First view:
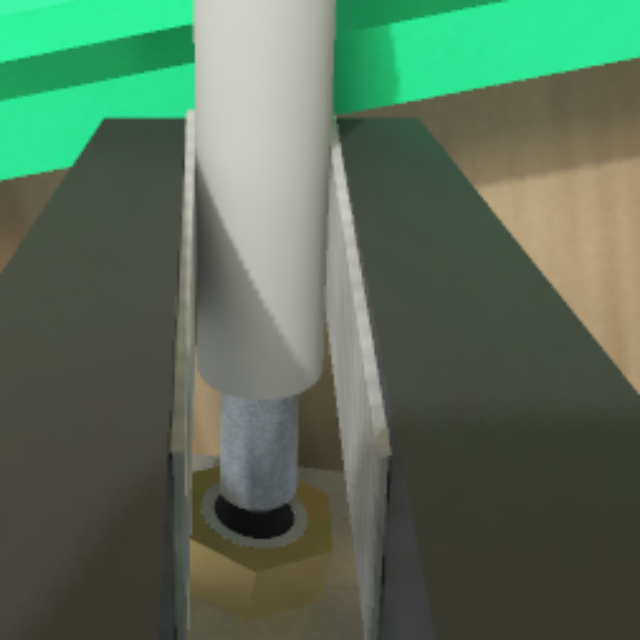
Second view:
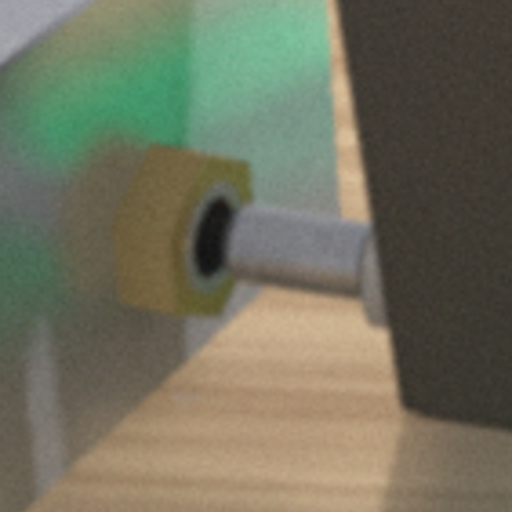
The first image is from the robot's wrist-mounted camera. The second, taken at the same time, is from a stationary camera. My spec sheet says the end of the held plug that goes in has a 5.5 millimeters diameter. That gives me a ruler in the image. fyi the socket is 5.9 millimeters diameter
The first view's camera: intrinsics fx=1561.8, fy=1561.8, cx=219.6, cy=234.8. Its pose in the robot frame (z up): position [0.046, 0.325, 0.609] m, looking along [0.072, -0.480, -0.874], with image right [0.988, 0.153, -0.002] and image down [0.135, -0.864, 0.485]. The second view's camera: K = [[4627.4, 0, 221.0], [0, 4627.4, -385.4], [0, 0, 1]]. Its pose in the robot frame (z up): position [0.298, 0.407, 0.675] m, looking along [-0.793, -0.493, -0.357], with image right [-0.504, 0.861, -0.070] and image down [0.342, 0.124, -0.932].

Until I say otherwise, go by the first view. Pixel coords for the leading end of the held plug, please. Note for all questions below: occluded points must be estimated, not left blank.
(258, 495)
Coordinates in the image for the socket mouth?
(254, 512)
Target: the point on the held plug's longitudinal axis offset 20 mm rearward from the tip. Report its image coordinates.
(261, 248)
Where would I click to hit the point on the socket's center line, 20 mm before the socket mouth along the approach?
(304, 275)
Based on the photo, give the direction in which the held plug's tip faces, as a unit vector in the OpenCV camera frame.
[0.00, 0.89, 0.46]
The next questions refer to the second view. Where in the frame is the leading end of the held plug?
(232, 241)
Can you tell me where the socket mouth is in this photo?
(213, 237)
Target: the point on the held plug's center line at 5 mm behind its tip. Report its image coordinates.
(300, 252)
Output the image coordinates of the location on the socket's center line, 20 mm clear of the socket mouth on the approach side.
(470, 294)
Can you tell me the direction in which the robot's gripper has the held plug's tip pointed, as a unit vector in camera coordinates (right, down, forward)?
[-0.93, -0.10, 0.36]
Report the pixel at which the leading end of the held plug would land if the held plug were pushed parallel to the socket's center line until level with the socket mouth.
(213, 237)
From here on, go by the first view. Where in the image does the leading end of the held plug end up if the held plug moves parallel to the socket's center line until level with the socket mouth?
(254, 512)
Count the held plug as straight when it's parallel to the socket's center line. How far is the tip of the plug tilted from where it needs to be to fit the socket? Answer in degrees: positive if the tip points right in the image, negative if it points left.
+8.9°
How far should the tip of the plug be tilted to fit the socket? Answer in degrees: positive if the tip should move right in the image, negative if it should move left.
-8.9°
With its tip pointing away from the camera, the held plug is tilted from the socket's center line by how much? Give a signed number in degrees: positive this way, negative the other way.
-0.3
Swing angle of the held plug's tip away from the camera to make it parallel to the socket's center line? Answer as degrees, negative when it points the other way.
0.3
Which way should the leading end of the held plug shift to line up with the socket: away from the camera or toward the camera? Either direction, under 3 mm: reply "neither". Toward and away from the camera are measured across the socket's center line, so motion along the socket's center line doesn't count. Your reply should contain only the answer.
neither
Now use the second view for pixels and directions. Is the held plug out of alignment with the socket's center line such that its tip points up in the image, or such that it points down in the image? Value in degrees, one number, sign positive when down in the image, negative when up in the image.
3.4
